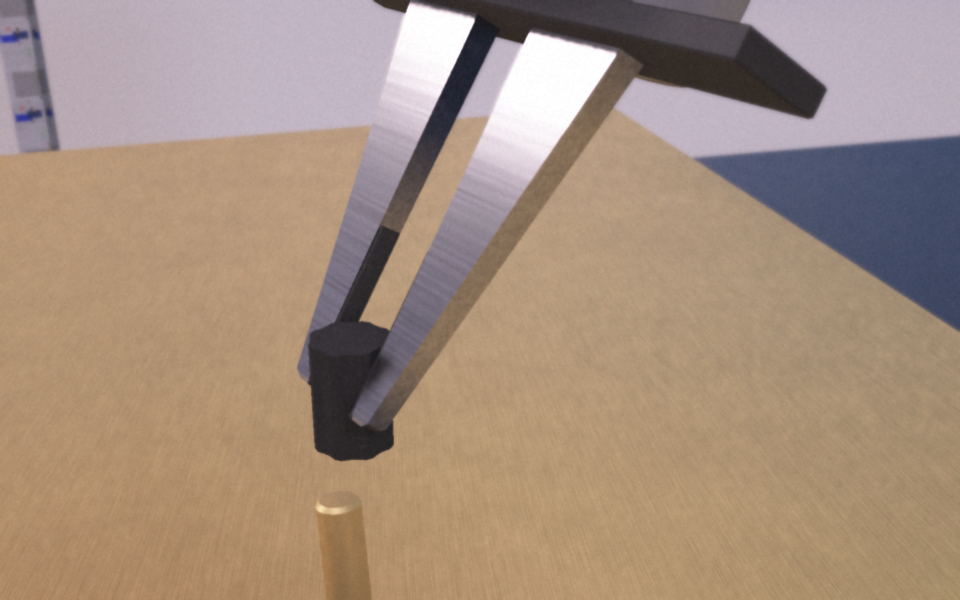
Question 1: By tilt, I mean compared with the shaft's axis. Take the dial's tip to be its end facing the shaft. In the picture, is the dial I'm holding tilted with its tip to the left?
Yes
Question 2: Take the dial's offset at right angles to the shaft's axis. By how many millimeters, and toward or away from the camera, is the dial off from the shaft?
16.0 mm away from the camera.
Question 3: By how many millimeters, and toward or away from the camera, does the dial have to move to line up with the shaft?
16.0 mm toward the camera.
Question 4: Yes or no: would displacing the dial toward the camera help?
Yes
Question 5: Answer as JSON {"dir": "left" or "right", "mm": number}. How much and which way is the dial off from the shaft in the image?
{"dir": "right", "mm": 4.5}
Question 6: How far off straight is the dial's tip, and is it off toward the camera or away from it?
6.6°, away from the camera
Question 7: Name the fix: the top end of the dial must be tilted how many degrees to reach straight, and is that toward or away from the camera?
6.6 degrees away from the camera
